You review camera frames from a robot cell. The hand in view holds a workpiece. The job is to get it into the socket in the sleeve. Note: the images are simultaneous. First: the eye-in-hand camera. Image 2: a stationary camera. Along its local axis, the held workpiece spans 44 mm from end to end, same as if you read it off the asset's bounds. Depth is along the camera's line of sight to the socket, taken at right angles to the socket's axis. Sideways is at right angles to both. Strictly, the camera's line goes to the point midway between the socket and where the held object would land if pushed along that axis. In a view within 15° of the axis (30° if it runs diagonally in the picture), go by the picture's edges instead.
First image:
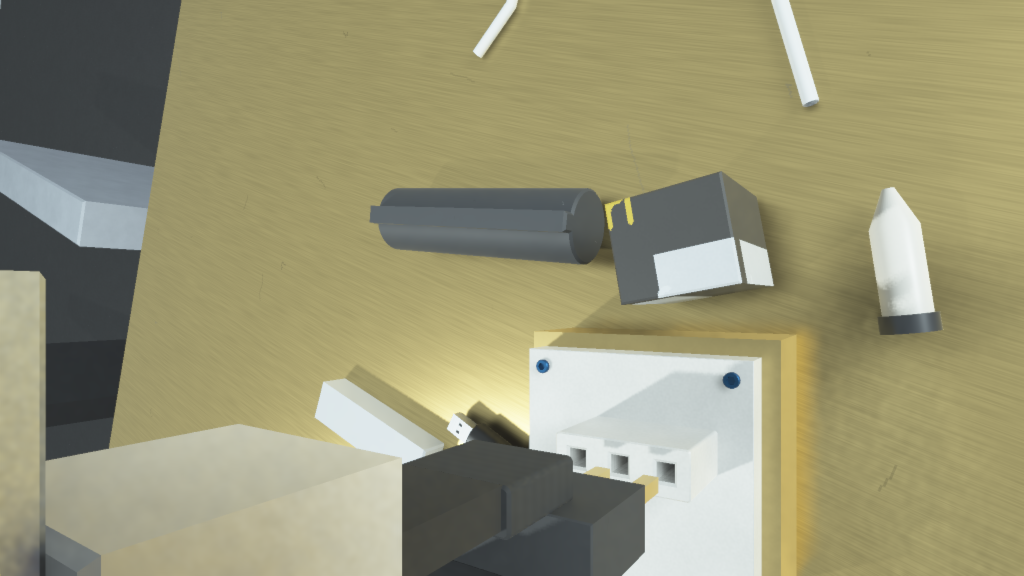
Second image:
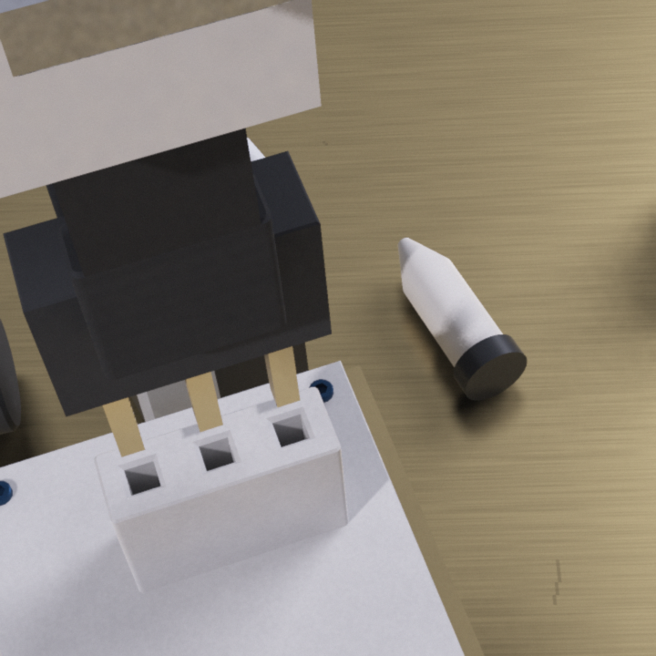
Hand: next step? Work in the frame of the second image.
It's lined up and straight, so slide it straight in.
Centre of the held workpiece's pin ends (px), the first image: x=602, y=474
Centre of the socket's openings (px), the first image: x=618, y=465
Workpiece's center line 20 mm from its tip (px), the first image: x=563, y=498
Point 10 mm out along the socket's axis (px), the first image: x=602, y=475
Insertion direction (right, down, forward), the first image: [0.55, 0.00, 0.84]
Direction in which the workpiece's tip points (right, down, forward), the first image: [0.55, 0.00, 0.84]
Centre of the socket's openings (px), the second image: x=216, y=451
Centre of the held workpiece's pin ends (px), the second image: x=208, y=419
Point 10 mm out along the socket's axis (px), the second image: x=208, y=417
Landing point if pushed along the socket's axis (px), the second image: x=216, y=451
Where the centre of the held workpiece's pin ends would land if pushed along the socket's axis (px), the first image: x=618, y=465
